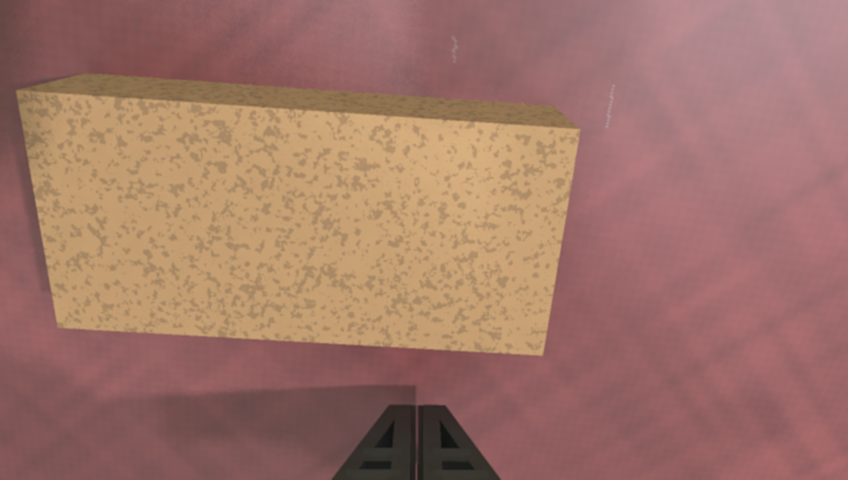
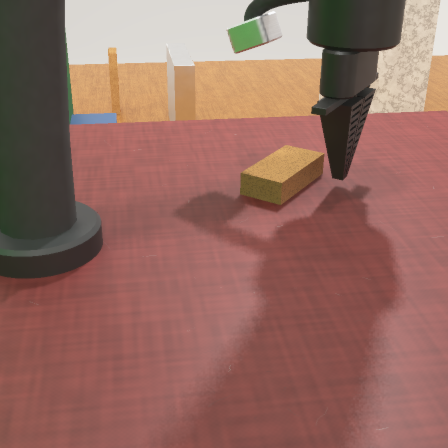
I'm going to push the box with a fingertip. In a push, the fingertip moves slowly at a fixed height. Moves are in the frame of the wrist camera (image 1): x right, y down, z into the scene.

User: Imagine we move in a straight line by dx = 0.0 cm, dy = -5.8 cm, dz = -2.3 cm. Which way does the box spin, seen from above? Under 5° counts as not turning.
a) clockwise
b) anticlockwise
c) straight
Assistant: b

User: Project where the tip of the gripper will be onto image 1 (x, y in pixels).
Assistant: [412, 121]

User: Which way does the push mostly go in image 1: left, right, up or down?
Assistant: up
